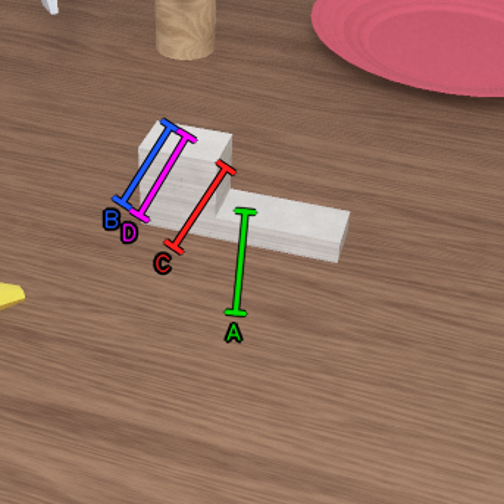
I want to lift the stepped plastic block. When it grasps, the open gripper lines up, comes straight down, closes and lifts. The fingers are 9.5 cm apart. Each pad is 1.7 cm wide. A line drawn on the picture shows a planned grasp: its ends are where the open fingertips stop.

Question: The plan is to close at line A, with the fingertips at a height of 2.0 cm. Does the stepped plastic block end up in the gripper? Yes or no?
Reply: No
